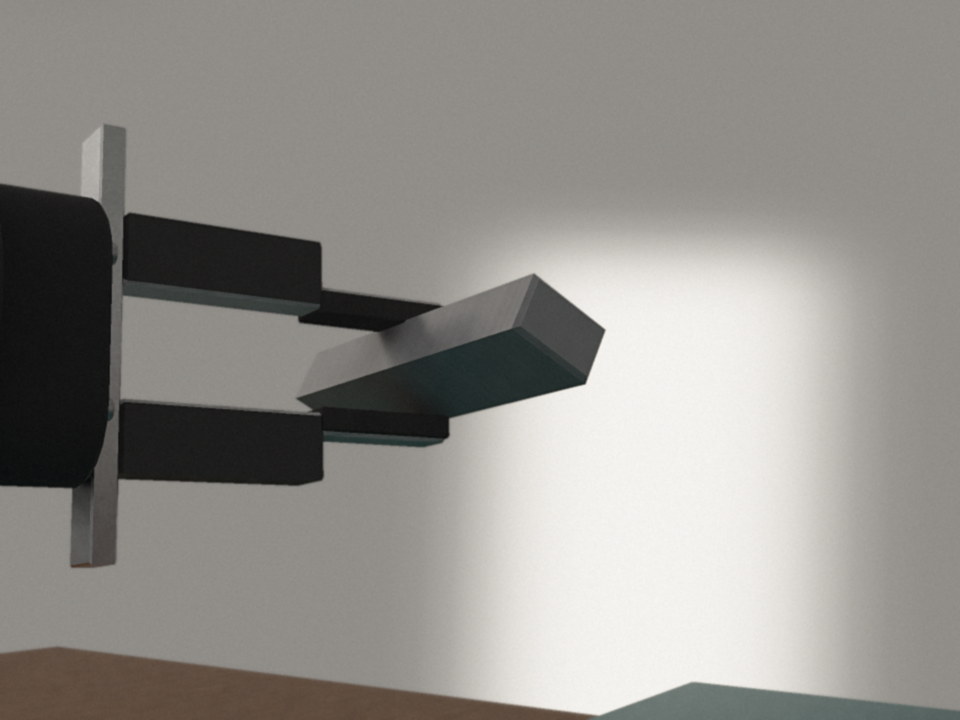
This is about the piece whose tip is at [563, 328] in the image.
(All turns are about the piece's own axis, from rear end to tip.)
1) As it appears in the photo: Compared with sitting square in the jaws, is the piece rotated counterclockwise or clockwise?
clockwise
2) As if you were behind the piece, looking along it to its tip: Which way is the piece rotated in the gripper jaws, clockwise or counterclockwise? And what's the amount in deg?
counterclockwise, 27 deg
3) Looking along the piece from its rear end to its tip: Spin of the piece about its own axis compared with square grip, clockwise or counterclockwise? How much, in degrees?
counterclockwise, 27 deg
